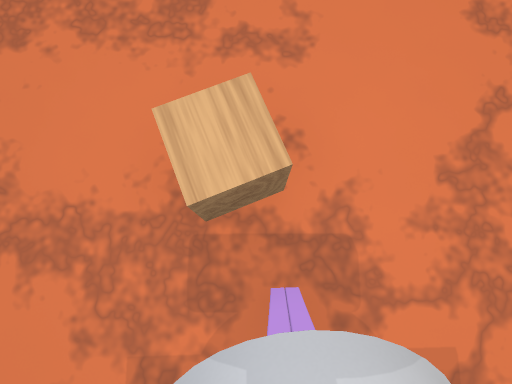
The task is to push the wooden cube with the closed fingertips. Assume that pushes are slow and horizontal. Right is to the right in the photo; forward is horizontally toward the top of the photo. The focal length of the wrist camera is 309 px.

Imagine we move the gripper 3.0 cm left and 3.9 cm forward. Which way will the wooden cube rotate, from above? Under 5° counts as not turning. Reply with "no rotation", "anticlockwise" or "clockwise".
clockwise

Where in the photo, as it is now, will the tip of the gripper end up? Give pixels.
[212, 205]

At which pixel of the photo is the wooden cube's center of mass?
[226, 154]
